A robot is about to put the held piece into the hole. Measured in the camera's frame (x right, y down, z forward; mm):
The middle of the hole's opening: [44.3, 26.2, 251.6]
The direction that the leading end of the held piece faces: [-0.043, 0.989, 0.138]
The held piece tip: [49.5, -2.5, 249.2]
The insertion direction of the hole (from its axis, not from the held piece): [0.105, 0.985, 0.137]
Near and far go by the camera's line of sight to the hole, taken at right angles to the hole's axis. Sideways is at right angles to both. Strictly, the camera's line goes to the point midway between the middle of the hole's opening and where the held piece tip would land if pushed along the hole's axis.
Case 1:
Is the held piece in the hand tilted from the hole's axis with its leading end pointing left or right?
Left

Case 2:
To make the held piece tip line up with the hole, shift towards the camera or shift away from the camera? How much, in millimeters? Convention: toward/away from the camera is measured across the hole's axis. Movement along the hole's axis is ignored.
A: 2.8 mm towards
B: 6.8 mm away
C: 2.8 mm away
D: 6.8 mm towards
A

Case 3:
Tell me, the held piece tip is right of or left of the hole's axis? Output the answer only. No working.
Right
